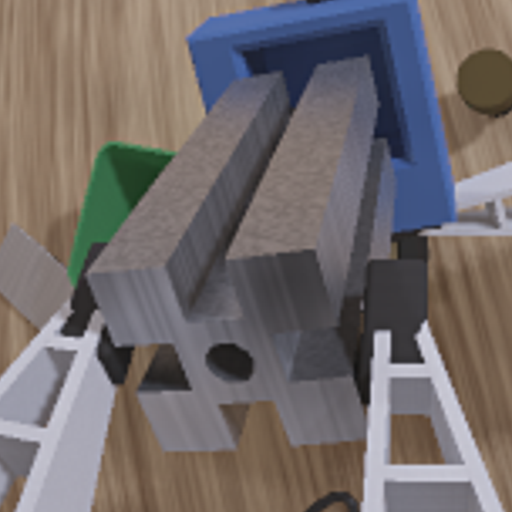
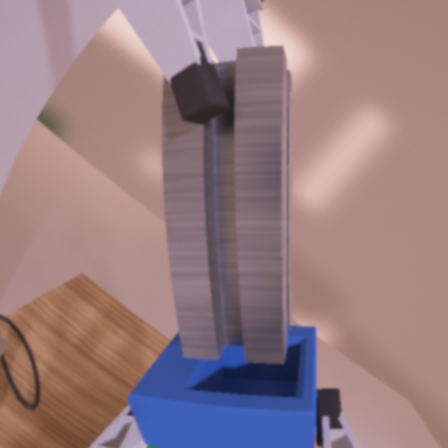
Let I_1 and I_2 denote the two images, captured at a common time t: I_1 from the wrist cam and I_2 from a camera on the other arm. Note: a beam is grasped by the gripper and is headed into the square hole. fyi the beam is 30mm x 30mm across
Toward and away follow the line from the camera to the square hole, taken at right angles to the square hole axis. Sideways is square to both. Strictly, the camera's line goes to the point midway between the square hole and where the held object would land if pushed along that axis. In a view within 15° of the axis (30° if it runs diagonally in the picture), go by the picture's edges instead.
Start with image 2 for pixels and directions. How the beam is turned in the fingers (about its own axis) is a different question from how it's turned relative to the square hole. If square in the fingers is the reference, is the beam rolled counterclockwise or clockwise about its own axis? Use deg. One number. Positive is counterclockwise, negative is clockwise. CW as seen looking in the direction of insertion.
11
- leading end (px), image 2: (242, 335)
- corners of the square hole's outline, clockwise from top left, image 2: (218, 335), (301, 339), (296, 393), (190, 385)
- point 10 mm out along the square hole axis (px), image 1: (317, 123)
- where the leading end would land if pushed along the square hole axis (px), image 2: (244, 358)
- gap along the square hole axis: 8.7 mm
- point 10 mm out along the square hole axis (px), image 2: (249, 334)

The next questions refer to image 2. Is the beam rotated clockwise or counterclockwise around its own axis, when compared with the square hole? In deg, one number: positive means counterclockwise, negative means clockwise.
0
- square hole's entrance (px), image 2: (251, 360)

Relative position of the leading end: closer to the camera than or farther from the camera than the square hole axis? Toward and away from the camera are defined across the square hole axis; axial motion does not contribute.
farther
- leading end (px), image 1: (315, 132)
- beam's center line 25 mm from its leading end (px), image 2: (237, 261)
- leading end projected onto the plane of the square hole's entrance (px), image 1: (320, 119)
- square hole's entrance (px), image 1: (323, 107)

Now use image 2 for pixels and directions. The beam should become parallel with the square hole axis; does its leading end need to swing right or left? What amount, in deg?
0°

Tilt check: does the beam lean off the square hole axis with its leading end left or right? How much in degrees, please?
0°
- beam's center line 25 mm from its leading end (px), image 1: (297, 179)
